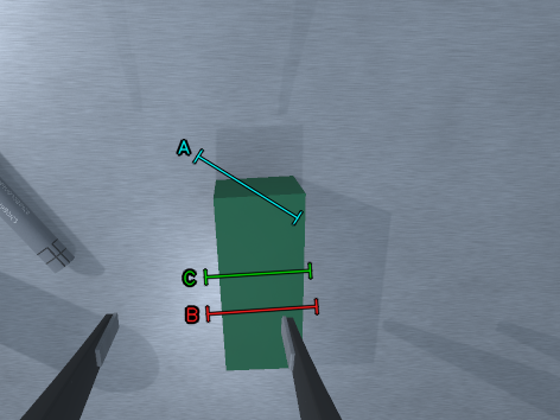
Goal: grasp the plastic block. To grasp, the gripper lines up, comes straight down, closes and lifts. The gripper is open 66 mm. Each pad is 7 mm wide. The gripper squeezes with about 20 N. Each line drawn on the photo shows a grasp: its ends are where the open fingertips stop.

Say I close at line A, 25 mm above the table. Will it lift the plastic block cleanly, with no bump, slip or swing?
No.
